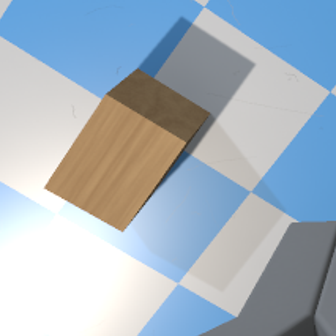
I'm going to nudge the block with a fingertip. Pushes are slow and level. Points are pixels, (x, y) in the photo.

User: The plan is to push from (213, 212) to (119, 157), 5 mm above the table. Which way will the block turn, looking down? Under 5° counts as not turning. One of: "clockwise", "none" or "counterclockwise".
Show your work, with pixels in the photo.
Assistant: In the photo, it goes mostly left.
The center of mass is at (130, 149). Projected to the push's height, it's at (137, 141).
The push's line passes below the center of mass.
Pushing left, below the center of mass, turns it clockwise.
Answer: clockwise
